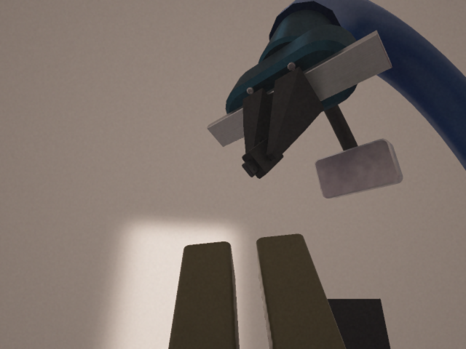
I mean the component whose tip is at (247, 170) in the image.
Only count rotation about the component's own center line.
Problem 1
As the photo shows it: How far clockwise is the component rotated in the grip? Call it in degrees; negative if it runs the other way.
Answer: -14
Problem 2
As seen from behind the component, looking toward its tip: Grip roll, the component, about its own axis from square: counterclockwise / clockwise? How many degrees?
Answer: 14° clockwise
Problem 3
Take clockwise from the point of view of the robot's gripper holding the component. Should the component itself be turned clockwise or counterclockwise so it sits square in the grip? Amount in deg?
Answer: 14° counterclockwise
